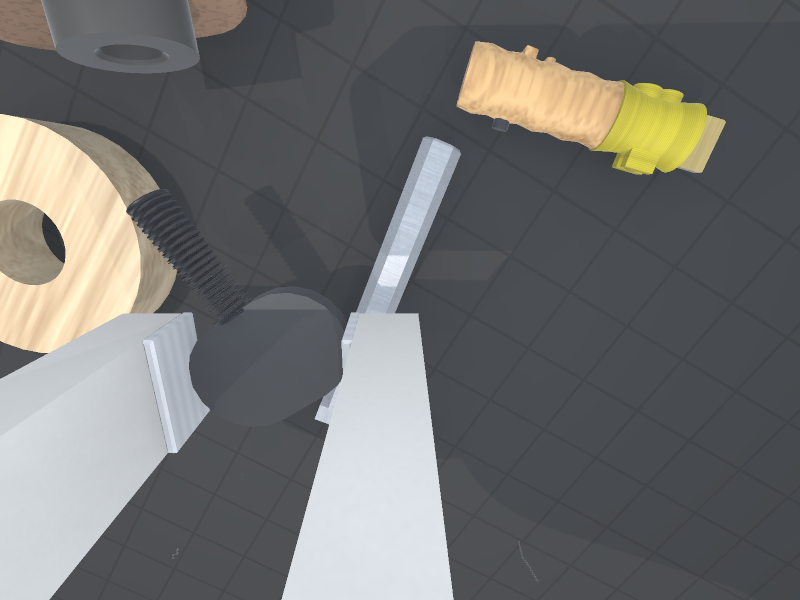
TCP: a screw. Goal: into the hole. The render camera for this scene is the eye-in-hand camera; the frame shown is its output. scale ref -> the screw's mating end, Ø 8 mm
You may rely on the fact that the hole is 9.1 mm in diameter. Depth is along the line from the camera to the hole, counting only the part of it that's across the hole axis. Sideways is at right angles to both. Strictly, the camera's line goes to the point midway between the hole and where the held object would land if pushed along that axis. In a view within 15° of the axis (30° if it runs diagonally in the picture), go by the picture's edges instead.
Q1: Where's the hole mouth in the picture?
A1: (133, 55)
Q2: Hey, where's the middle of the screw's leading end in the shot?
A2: (146, 200)
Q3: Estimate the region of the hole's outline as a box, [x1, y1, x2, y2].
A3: [99, 45, 164, 64]
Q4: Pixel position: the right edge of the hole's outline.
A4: (164, 57)
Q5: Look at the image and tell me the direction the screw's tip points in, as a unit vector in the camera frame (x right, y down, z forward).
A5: [-0.53, -0.81, -0.25]
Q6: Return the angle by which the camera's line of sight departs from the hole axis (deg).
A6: 74
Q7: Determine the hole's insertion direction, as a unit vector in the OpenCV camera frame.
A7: [-0.09, -0.96, -0.28]
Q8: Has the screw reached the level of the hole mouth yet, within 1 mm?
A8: No
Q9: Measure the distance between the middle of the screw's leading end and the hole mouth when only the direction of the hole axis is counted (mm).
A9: 22.4
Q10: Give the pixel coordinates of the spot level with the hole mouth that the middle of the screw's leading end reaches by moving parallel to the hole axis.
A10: (108, 57)
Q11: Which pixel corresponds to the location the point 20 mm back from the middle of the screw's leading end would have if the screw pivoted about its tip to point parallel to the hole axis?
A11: (175, 307)
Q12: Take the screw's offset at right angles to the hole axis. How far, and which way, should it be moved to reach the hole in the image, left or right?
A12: 3.4 mm right
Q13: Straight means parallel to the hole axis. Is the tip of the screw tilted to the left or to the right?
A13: The tip is tilted to the left.
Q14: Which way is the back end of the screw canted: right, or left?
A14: It's canted right.
